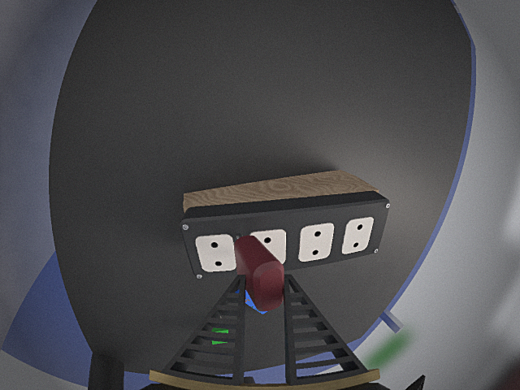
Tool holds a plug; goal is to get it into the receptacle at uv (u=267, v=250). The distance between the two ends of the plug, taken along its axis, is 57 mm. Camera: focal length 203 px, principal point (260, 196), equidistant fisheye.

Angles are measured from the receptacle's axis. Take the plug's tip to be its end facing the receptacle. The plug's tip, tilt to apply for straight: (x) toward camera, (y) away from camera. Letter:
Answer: x

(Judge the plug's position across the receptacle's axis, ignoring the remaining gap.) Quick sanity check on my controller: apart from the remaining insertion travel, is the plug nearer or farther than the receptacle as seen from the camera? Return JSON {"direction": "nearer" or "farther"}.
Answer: {"direction": "nearer"}

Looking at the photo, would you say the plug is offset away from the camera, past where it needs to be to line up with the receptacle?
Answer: No

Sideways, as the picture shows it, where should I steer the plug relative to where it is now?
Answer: Further right

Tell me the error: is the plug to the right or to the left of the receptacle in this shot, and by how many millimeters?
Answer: To the left, 20.7 millimeters

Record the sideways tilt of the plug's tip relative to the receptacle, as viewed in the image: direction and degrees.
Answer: Left, 16°

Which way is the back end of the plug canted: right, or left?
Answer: It's canted right.

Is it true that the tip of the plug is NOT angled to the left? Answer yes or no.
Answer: no
